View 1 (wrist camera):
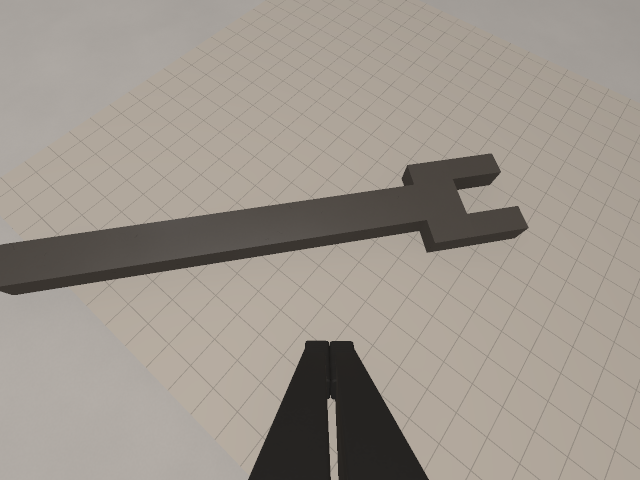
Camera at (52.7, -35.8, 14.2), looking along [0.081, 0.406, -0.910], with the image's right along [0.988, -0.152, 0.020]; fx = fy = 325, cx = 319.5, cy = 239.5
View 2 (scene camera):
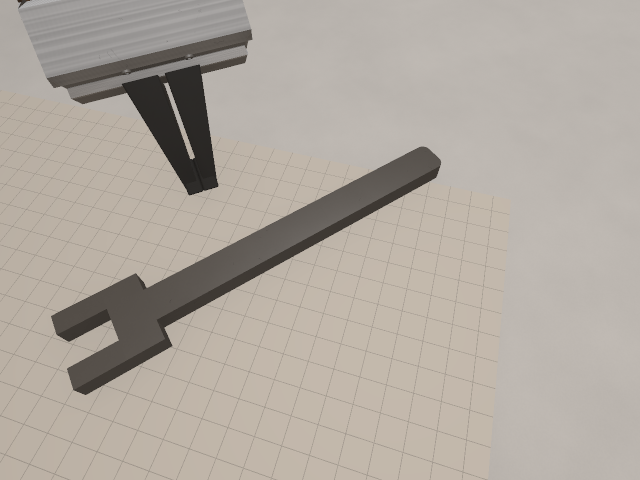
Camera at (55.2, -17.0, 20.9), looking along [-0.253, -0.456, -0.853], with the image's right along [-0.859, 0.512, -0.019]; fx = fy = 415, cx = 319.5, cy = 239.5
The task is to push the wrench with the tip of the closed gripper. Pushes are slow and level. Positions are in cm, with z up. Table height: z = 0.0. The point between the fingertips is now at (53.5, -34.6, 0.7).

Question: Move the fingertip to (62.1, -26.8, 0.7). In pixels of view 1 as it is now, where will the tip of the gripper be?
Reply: (470, 164)

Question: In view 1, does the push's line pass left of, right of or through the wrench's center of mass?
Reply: Right of it

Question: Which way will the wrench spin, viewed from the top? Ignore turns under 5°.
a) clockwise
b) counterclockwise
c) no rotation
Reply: b

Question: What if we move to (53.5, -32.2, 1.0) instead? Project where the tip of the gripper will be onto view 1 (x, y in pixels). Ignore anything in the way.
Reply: (320, 290)

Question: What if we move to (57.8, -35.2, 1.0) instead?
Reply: (440, 346)

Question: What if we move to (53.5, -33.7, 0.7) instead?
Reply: (325, 327)

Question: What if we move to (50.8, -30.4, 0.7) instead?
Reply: (253, 260)

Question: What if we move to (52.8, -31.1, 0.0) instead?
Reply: (301, 273)
